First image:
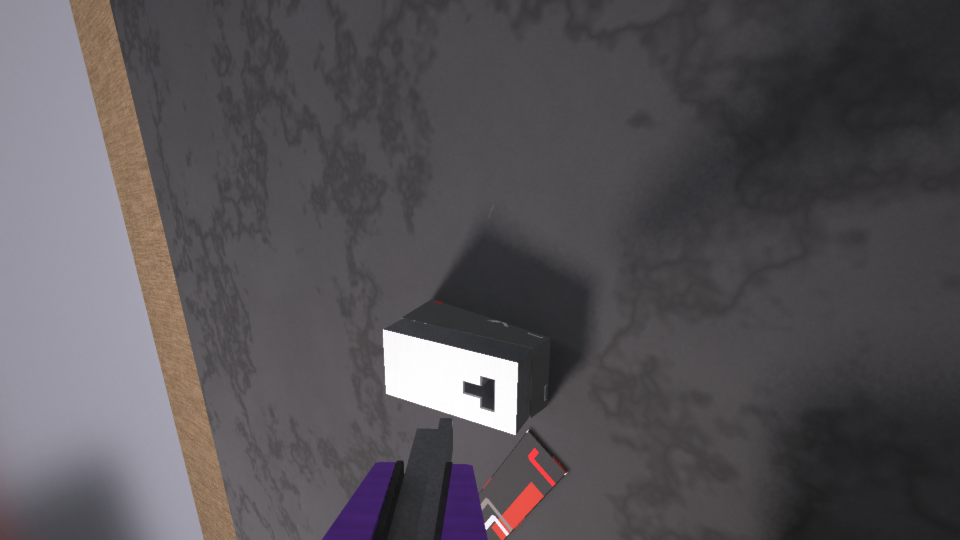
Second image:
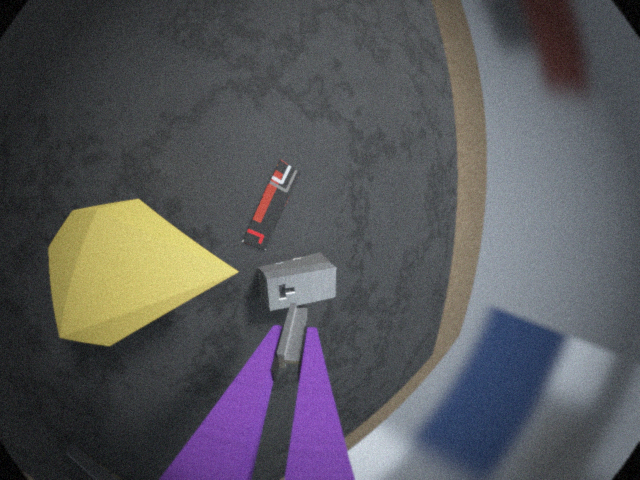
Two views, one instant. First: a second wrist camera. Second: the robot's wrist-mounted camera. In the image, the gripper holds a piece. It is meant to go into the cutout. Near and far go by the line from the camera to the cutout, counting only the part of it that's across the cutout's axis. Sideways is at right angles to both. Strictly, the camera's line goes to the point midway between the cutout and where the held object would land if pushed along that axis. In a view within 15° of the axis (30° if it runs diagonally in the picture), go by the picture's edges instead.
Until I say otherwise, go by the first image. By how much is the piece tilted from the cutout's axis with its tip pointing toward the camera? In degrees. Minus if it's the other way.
-17
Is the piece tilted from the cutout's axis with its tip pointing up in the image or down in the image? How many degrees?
20° up
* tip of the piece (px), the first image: (435, 432)
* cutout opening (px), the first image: (478, 391)
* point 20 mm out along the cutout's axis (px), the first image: (441, 427)
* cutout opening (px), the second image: (287, 291)
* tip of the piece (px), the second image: (299, 309)
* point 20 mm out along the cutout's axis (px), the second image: (297, 307)
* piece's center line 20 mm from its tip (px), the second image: (294, 332)
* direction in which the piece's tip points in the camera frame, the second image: [0.04, -0.29, 0.96]
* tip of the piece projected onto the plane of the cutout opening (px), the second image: (287, 291)
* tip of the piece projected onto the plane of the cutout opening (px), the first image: (478, 391)
